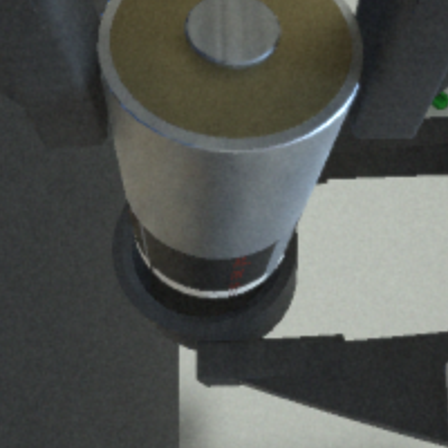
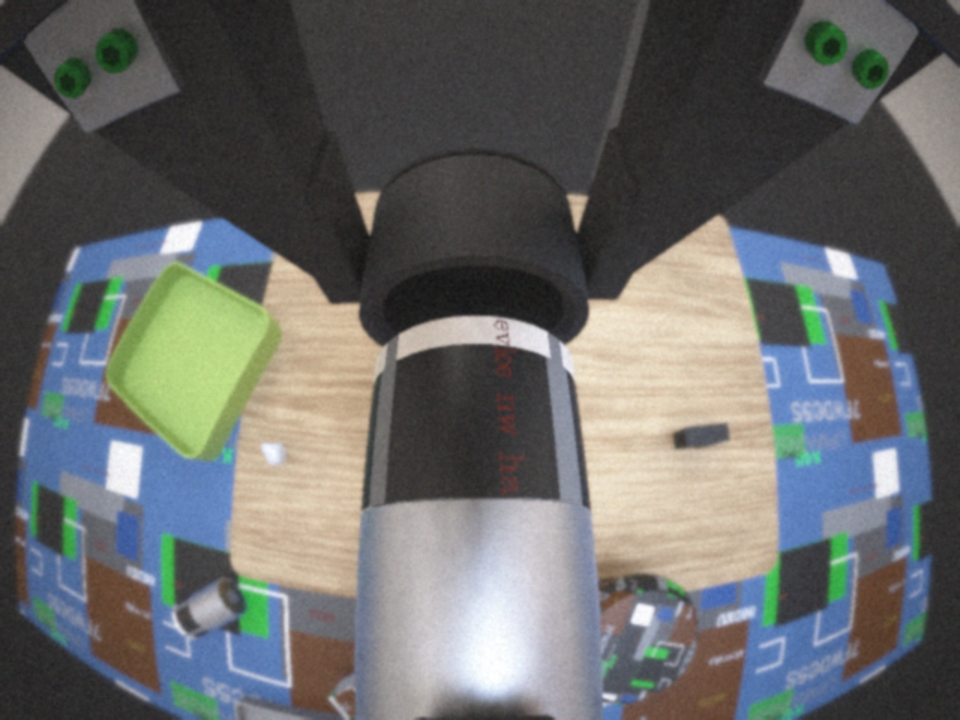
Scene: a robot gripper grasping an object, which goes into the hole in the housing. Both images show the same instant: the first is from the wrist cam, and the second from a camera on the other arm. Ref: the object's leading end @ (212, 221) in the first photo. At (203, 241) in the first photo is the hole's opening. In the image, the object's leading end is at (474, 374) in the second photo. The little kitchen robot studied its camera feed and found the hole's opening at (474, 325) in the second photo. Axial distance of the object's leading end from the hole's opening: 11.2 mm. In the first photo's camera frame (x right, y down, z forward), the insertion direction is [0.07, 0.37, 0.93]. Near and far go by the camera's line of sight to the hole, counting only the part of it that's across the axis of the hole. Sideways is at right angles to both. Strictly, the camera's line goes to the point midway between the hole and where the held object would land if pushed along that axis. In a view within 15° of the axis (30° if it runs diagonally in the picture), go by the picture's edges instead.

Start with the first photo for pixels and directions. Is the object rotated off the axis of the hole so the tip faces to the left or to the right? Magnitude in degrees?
left, 9 degrees

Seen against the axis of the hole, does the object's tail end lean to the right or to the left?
right
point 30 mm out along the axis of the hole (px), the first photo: (180, 185)
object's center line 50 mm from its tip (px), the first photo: (226, 84)
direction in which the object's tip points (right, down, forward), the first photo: [-0.09, 0.37, 0.92]
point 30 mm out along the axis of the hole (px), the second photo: (476, 489)
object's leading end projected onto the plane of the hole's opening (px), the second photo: (473, 316)
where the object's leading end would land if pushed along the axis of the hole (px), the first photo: (218, 240)

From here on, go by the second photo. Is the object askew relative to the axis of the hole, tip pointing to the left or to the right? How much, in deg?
0 degrees

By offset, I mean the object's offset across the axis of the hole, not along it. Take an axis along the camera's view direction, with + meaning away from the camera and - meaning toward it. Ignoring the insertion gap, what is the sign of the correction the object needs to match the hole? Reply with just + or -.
+

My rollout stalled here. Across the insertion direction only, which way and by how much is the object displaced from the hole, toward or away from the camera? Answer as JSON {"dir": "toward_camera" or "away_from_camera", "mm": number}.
{"dir": "toward_camera", "mm": 3.5}
